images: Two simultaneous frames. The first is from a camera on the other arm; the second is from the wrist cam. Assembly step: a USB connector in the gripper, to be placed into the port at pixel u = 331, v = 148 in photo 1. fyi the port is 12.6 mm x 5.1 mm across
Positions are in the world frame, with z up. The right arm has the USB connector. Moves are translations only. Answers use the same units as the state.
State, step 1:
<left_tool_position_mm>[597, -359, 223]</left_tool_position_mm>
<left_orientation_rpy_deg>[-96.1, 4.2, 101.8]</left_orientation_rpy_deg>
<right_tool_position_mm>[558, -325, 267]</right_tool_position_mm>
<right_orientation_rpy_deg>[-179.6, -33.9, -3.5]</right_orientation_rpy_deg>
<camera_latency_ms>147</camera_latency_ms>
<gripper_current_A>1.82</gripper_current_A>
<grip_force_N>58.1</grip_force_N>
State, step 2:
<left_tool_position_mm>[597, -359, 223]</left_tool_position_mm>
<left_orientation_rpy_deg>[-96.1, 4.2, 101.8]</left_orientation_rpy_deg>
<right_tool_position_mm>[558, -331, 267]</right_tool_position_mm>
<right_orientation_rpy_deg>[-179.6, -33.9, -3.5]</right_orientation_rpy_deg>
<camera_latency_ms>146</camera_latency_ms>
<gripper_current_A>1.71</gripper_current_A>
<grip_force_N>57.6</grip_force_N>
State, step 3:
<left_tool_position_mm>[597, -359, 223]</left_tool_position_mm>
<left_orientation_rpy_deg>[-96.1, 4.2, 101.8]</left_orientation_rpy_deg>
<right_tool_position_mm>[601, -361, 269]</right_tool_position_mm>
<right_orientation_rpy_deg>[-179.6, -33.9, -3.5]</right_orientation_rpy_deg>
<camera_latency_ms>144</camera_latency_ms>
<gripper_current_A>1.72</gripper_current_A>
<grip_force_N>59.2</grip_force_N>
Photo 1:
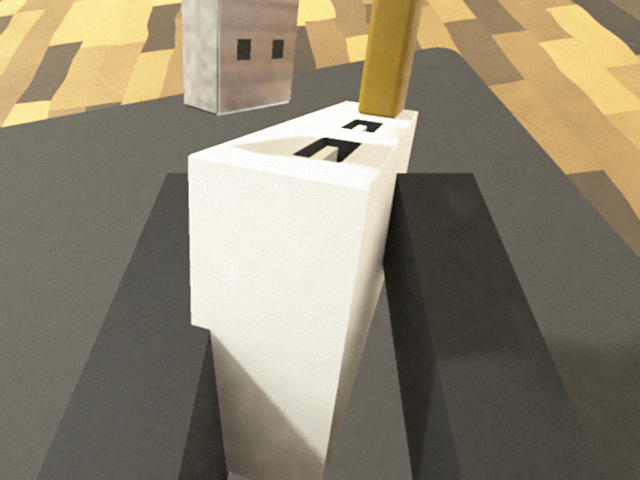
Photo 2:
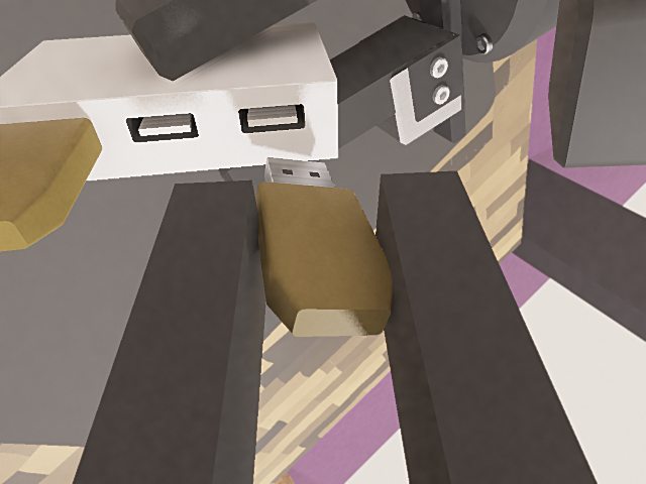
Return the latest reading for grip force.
59.2 N
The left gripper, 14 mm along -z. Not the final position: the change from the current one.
[0, 0, -14]
